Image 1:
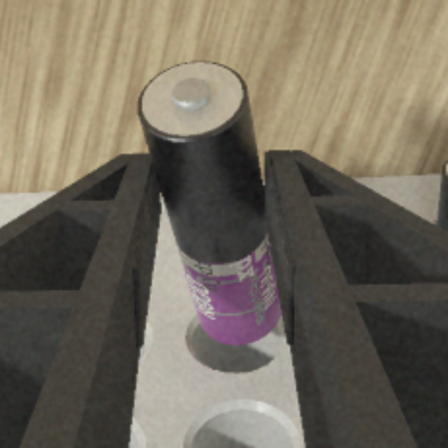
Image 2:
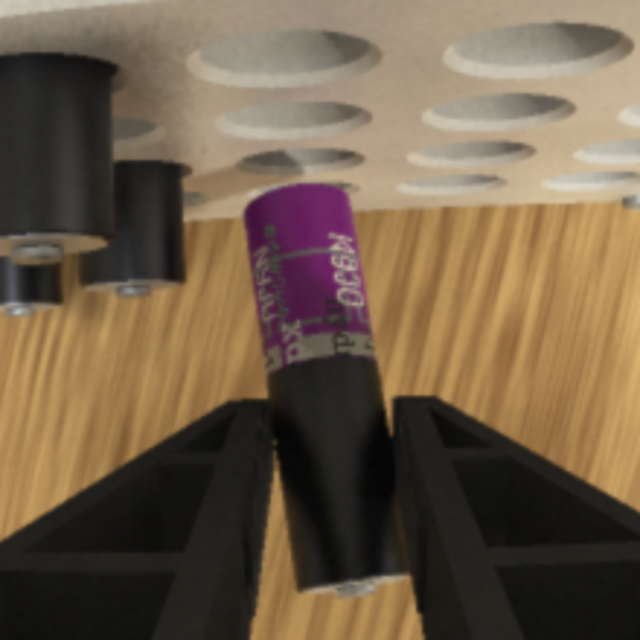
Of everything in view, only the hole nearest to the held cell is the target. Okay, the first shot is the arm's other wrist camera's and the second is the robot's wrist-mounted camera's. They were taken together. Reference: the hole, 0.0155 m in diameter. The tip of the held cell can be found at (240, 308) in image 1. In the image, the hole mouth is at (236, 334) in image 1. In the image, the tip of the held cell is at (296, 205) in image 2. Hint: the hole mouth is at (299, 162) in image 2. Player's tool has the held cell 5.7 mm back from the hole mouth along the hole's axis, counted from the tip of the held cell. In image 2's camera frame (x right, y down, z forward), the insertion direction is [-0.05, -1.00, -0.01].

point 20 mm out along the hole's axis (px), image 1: (232, 242)
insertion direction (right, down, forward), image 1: [0.05, 0.85, 0.53]
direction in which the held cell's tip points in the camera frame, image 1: [0.14, 0.67, 0.73]
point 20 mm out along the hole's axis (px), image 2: (307, 312)
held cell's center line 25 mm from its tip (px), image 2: (324, 386)
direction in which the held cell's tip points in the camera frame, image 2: [-0.15, -0.96, 0.25]
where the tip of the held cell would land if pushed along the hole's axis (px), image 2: (294, 163)
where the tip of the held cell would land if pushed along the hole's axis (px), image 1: (241, 333)
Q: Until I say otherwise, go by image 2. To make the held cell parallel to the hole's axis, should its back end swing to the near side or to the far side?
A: far side
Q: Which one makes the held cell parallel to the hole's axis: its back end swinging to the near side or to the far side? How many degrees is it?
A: 15° to the far side
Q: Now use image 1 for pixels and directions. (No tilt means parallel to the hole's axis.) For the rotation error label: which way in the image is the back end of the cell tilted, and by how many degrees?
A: Left, 6°
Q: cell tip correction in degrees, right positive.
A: -6
